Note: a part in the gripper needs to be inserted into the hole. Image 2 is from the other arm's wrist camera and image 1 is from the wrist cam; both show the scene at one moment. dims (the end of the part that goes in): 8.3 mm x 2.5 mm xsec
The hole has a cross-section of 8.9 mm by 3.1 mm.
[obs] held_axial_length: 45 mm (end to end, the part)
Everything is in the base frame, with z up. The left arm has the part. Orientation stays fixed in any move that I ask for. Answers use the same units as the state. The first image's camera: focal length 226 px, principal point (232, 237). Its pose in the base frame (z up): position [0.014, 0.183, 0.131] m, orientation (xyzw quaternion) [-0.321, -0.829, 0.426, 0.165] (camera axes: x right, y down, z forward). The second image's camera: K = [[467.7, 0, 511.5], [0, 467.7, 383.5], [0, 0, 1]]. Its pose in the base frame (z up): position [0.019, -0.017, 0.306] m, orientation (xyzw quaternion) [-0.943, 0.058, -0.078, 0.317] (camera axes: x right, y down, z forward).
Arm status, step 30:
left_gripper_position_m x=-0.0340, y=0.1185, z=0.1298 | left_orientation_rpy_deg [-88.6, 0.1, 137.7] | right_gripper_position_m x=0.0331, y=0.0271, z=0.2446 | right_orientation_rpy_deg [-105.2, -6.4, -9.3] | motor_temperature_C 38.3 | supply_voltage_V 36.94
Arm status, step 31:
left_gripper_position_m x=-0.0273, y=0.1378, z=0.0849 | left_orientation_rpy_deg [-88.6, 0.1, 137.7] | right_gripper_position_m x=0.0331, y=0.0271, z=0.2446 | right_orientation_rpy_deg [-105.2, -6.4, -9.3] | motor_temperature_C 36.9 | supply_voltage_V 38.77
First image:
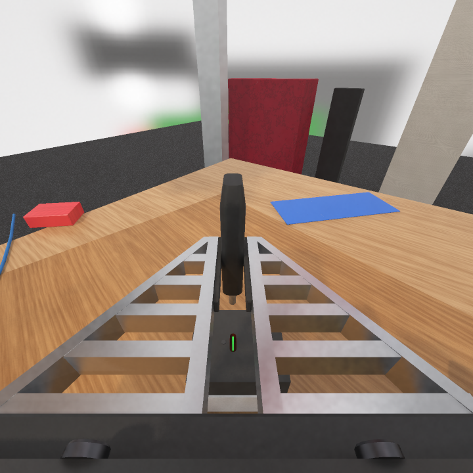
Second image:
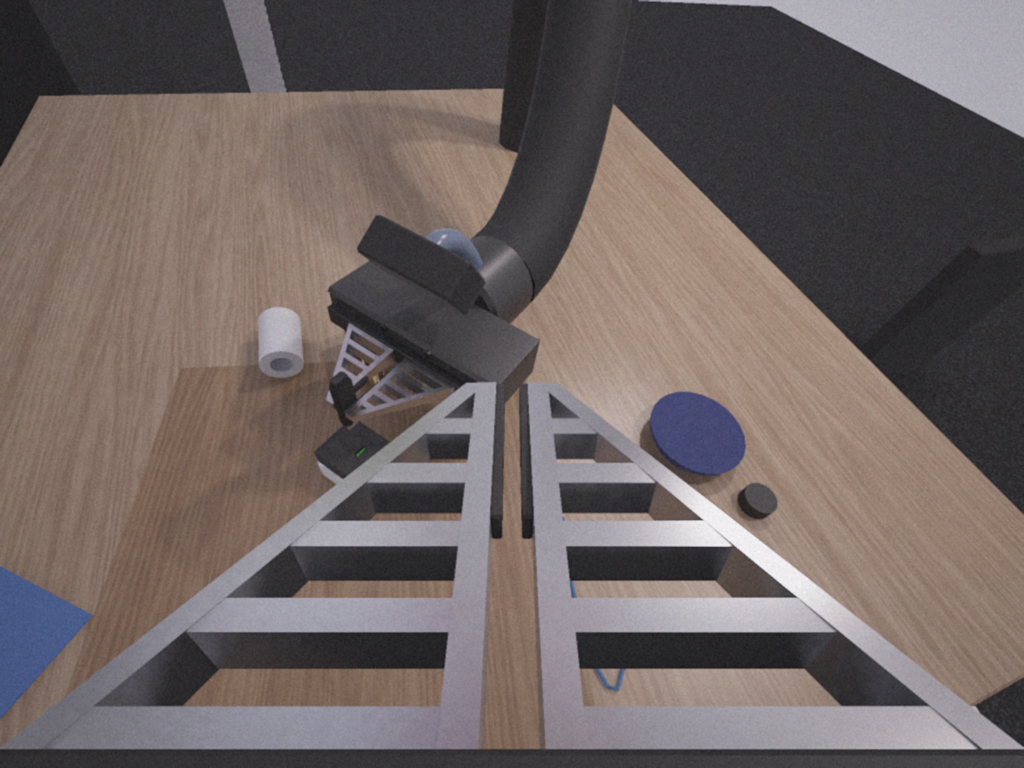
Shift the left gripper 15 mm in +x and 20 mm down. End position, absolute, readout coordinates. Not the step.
x=-0.0123, y=0.1378, z=0.0649
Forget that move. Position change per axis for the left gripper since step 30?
x=0.0067, y=0.0193, z=-0.0449
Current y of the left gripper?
0.1378
